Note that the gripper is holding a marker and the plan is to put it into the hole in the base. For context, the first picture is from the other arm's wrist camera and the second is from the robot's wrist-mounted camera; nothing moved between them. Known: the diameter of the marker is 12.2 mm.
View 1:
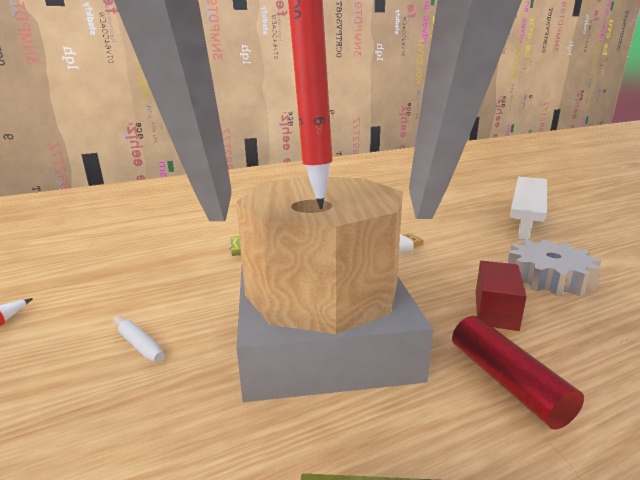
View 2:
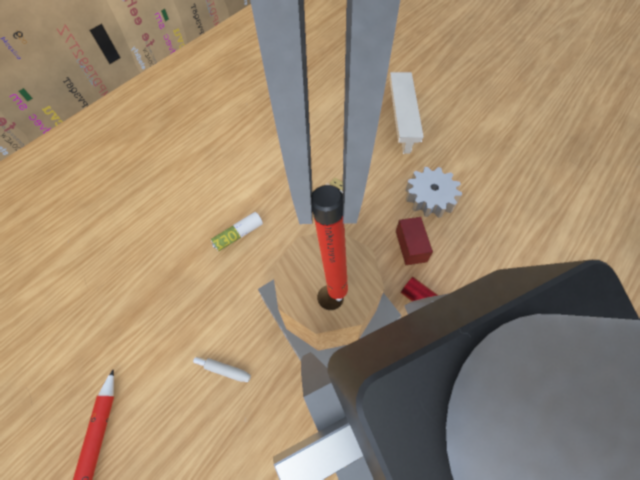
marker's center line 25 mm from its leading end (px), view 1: [316, 148]
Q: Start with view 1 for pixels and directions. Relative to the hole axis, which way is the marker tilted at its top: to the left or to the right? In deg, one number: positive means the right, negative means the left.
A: -3
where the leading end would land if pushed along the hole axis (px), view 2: [339, 300]
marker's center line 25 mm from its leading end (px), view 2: [337, 286]
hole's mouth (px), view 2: [330, 297]
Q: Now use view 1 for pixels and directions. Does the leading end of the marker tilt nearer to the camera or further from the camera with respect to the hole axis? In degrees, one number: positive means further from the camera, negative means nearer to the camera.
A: -1
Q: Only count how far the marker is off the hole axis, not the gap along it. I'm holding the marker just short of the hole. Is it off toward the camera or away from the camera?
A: It's off toward the camera.
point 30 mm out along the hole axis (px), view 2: [330, 279]
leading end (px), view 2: [339, 300]
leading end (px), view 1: [321, 208]
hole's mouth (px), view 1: [311, 205]
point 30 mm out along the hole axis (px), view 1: [309, 134]
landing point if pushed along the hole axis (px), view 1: [321, 209]
